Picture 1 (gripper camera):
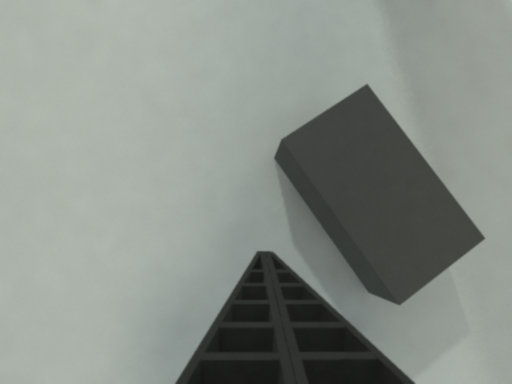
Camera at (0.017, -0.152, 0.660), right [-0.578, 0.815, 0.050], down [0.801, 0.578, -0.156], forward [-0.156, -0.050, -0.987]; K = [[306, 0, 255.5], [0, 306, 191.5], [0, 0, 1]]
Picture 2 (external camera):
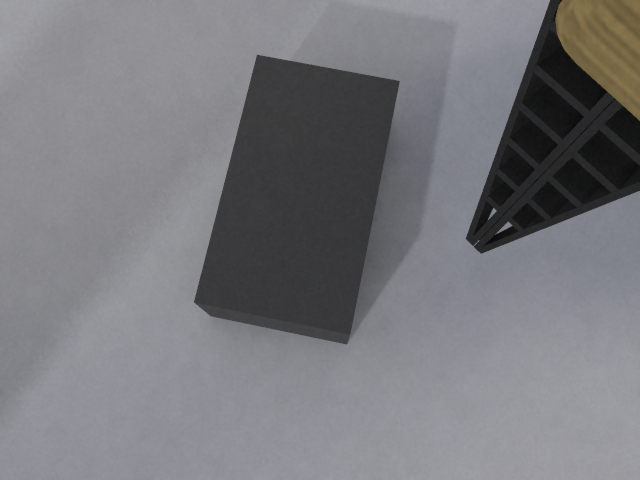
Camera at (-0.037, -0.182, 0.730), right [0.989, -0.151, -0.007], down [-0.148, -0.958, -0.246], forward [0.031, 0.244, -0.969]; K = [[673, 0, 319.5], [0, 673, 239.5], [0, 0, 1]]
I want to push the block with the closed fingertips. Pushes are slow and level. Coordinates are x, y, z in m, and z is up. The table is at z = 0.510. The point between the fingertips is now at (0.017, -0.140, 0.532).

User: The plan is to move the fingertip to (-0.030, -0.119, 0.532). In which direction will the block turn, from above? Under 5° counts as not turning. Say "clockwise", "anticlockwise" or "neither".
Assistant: neither

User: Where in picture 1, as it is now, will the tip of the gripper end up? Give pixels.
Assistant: (365, 195)

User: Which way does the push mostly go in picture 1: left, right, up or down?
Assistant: right
